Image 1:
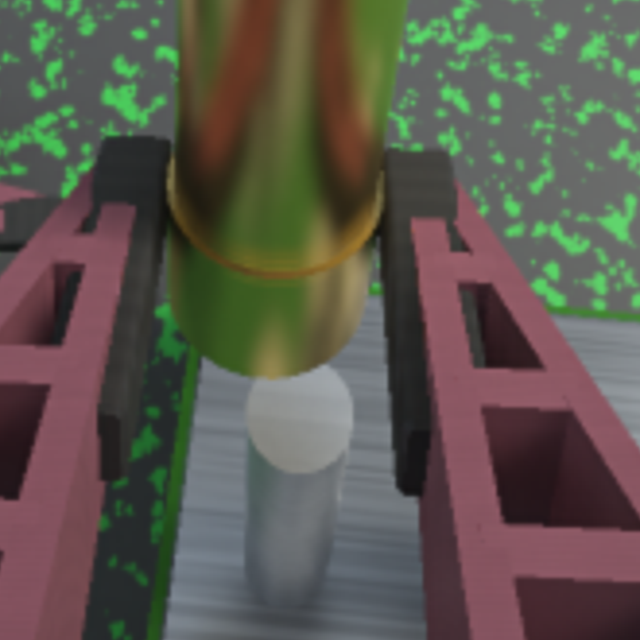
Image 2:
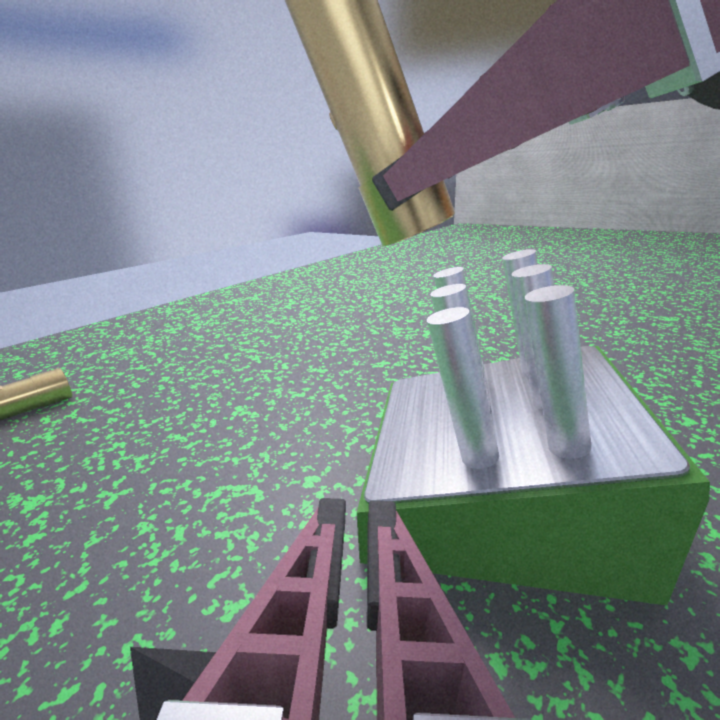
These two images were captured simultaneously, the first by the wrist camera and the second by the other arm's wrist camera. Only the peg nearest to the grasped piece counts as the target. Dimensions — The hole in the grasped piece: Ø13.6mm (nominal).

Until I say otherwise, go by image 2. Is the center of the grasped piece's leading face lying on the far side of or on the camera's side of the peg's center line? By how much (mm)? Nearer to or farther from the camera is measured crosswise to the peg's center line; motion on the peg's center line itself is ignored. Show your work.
Image 2: leading end at (418, 230), peg at (447, 315)
Image 1: leading end at (267, 281), peg at (299, 412)
Let g be the gap along the axis, d the offset away from image 2's camera, and s the offset to the right in image 2
s ≈ -2.7 mm
In image 2 it looks 24.9 mm out along the axis: 0.95 g + 0.31 d = 24.9
In image 1 it looks -4.8 mm across the axis (right is positive): 0.99 d + 0.11 s = -4.8
Solving: g = 27.7 mm, d = -4.5 mm
Answer: 4.5 mm to the camera's side
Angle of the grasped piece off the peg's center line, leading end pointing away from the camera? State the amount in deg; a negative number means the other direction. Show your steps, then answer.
If it were straight, the grasped piece would be seen about 84° from end-on
It's seen about 86° from end-on
Its tail end leans 86 - 84 = 2° away from the camera, so its leading end points towards the camera
Answer: -2
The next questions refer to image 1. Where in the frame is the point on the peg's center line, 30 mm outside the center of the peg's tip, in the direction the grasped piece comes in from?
(310, 296)
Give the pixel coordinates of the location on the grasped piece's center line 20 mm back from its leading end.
(277, 157)
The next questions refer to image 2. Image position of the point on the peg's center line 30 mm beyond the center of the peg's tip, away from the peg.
(425, 217)
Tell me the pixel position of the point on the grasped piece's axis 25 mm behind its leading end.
(383, 138)
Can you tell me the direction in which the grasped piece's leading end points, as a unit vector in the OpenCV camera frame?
[0.41, 0.86, 0.30]
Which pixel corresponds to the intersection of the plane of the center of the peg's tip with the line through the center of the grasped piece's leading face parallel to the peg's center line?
(440, 322)
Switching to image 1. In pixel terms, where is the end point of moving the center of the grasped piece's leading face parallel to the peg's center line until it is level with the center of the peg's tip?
(262, 389)
